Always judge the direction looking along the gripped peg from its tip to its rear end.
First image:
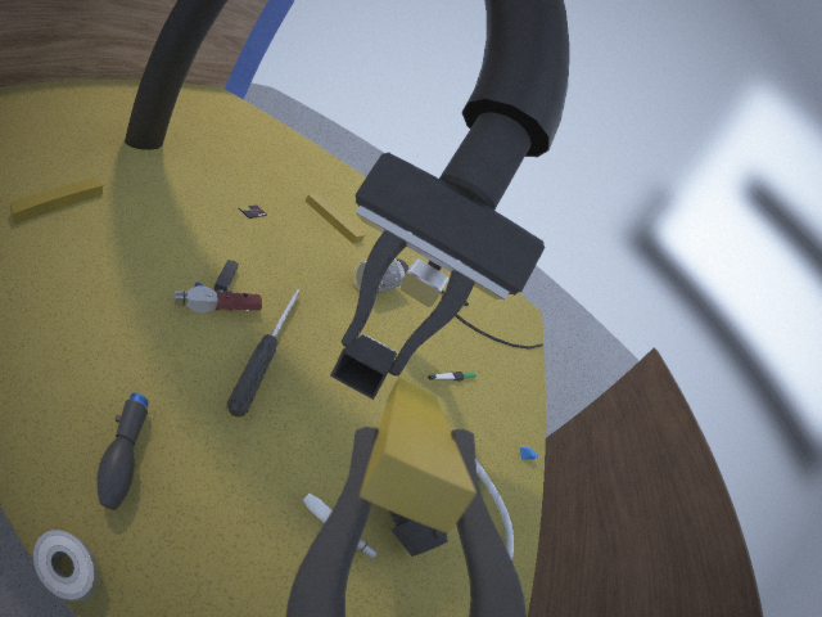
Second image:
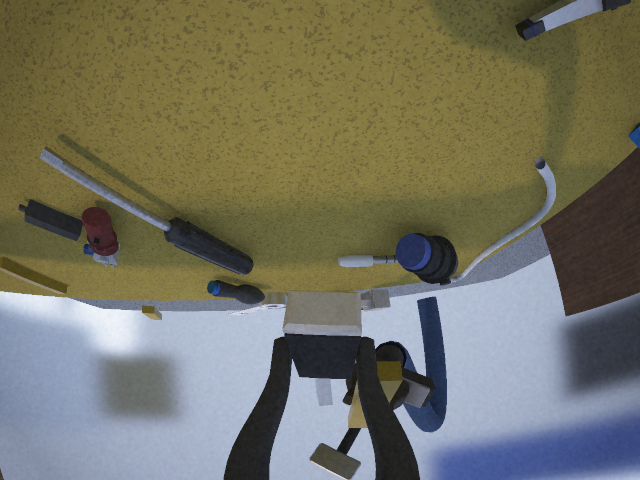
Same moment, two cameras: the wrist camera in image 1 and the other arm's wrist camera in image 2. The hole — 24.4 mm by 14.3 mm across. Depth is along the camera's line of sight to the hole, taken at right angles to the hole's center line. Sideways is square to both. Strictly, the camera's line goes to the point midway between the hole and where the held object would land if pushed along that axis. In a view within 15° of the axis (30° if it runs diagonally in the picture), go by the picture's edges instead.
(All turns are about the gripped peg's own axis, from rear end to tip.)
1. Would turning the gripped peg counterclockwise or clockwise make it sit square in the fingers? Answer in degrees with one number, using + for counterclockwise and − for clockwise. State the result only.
-26
